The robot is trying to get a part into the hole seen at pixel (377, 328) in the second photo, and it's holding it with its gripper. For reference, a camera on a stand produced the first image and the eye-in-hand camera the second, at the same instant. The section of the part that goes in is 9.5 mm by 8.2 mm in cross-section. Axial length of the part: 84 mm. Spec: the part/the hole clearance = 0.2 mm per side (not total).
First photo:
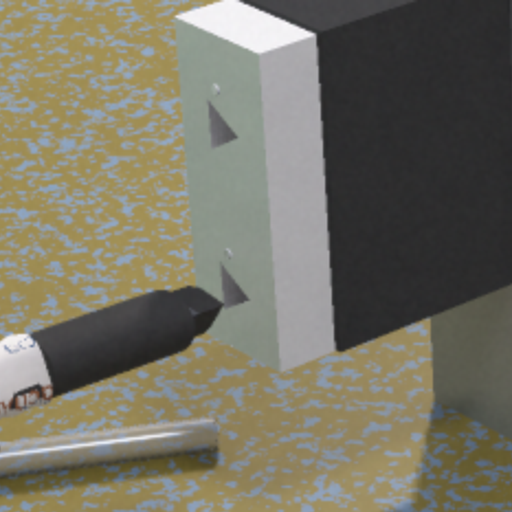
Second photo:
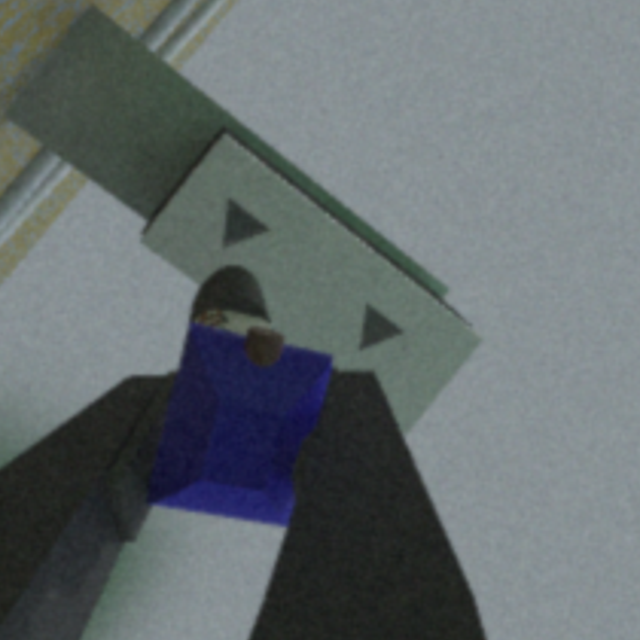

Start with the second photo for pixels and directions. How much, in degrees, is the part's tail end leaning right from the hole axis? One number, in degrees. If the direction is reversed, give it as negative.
+1
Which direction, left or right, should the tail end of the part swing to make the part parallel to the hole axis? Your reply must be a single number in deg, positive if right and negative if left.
-1
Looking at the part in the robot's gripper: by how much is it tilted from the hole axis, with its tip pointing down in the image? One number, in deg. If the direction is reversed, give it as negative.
-1
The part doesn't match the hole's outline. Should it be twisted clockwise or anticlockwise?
clockwise
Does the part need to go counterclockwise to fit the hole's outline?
No
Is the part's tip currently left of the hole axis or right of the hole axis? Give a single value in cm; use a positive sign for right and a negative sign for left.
-2.92
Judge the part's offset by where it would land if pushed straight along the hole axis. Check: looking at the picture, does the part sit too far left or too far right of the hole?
Too far left
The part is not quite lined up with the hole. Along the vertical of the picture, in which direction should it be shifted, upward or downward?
Downward
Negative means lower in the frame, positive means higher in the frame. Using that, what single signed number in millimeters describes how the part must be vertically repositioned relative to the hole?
-8.8 mm
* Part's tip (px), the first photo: (212, 305)
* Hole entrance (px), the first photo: (219, 128)
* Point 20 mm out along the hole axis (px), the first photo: (131, 158)
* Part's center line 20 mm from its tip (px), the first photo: (124, 336)
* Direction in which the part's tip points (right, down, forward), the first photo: [0.73, -0.32, 0.61]
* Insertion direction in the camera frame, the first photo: [0.73, -0.34, 0.60]
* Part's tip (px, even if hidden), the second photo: (225, 305)
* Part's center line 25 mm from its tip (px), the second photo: (228, 334)
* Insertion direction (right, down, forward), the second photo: [-0.28, -0.23, 0.93]
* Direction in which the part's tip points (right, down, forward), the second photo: [-0.30, -0.24, 0.92]
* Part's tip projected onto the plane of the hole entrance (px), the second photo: (225, 292)
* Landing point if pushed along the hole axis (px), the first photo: (268, 284)
